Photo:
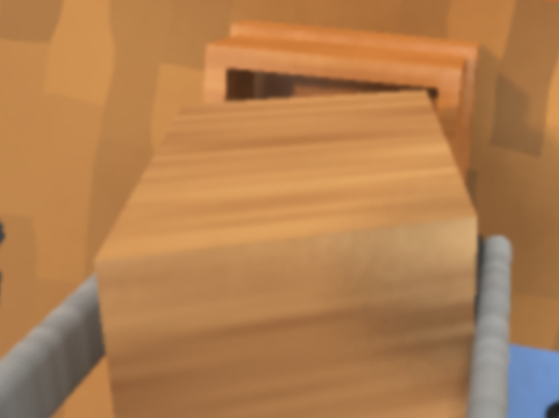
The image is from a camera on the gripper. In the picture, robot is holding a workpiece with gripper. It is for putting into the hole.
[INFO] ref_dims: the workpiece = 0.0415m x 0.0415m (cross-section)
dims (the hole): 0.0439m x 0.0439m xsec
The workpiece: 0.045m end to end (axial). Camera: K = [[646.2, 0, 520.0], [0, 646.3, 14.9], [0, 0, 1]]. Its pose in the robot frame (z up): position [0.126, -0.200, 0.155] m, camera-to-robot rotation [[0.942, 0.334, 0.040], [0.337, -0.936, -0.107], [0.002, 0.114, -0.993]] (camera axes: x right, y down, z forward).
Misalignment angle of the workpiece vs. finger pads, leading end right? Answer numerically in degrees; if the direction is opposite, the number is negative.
-16

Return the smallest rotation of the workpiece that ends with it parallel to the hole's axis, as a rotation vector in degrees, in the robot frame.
[-2, -18, 0]

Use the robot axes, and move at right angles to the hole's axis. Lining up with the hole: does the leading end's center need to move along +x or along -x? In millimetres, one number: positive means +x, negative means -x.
-2

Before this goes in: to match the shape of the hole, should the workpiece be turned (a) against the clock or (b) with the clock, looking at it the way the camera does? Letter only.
b

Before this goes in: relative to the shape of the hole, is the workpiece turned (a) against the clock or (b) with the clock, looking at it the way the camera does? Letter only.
a

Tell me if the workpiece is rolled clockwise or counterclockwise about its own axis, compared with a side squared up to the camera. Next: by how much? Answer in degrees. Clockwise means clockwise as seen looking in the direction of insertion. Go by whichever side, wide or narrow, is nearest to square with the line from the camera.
Counterclockwise, 4 deg

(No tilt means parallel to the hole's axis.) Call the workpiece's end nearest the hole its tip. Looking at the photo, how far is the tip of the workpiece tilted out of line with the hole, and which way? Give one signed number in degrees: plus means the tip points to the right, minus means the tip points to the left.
-16°

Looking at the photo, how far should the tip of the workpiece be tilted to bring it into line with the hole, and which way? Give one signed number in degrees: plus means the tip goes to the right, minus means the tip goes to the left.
16°

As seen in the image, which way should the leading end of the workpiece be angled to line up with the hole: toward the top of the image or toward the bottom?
bottom

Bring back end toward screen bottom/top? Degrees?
Toward screen top, 8°

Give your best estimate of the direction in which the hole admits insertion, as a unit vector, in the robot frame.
[0.00, 0.00, -1.00]

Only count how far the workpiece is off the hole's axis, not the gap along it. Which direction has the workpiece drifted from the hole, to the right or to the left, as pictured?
It has drifted to the right.

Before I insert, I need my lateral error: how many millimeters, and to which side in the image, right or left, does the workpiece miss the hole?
2 mm, right

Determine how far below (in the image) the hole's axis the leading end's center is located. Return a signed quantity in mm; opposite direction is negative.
-1
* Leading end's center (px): (314, 200)
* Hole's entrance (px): (325, 179)
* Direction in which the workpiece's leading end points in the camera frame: [-0.28, -0.24, 0.93]
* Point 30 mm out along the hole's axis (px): (271, 246)
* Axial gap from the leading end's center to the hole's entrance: 15 mm
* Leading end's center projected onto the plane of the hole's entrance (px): (336, 173)
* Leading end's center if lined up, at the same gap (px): (302, 208)
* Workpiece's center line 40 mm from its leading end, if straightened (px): (214, 327)
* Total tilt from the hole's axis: 18 deg
